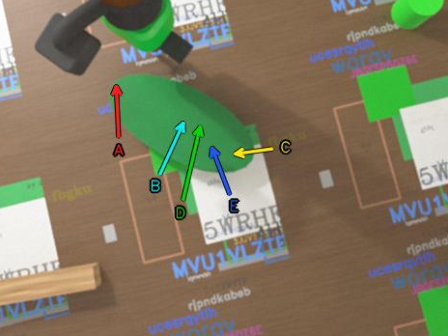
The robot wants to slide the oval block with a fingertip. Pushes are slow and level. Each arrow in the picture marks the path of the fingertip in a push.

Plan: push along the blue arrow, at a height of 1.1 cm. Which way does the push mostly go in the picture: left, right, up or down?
up

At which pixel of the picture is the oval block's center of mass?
(182, 124)

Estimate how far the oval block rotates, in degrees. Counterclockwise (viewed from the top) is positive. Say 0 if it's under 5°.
13
